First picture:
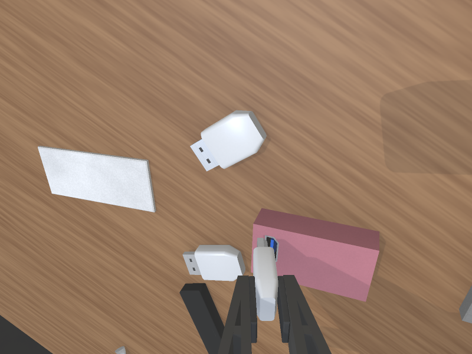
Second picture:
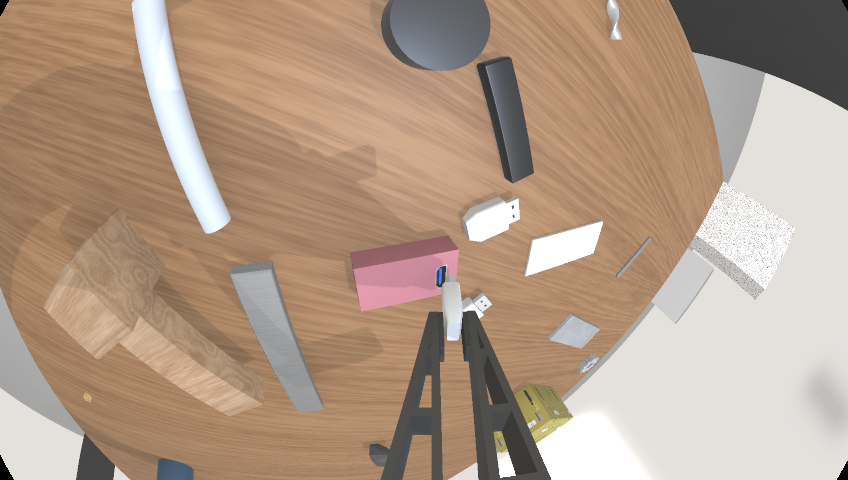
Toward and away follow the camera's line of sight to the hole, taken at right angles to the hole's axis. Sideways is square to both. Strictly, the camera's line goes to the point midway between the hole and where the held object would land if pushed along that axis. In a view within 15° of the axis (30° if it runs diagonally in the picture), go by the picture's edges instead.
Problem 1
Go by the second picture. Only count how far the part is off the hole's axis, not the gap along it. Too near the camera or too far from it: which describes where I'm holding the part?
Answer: Too far from it.

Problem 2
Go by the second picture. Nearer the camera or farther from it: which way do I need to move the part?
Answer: Nearer the camera.

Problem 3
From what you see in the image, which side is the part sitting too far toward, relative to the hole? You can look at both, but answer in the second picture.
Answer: The right

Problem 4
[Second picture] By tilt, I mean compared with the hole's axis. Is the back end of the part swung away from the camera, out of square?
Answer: No

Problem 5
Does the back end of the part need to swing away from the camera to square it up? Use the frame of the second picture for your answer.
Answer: Yes

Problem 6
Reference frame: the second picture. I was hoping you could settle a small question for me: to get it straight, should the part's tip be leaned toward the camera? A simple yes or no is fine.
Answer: Yes

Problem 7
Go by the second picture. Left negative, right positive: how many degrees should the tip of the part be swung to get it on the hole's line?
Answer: -16.5°

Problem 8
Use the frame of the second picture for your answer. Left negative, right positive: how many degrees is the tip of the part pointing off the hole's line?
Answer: 16.5°
